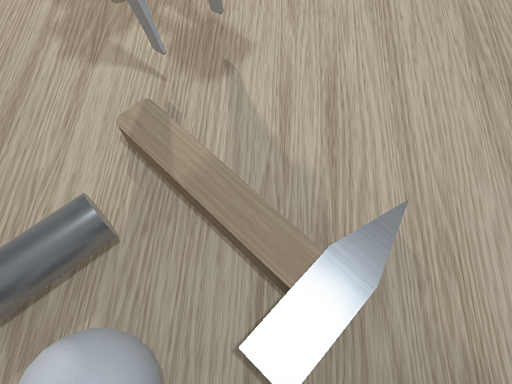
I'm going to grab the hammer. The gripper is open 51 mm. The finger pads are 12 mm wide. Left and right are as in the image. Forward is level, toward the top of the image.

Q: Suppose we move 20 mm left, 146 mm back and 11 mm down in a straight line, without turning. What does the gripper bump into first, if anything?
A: The hammer
